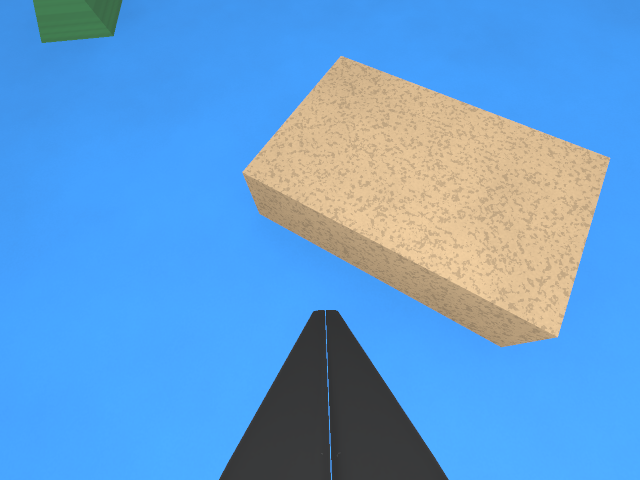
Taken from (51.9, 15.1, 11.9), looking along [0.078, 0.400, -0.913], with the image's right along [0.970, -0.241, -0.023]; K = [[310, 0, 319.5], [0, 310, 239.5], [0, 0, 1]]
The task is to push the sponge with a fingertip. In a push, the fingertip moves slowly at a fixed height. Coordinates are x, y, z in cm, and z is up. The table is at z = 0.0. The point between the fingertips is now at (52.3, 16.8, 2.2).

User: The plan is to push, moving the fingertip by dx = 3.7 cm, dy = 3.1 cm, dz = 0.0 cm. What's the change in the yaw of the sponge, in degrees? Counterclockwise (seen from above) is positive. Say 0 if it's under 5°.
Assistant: 0

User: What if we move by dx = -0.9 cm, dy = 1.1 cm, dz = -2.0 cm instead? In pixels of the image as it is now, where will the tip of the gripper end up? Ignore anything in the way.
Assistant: (295, 302)

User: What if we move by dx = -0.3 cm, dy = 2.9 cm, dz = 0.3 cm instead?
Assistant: (294, 231)

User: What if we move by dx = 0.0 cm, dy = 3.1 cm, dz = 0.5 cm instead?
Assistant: (302, 220)
